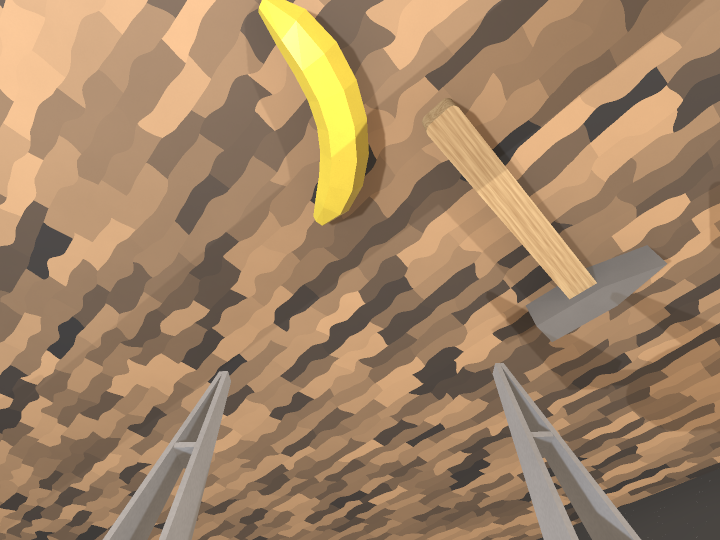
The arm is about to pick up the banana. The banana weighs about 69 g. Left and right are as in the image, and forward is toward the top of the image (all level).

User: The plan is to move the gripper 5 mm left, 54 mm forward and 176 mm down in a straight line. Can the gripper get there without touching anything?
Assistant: Yes.
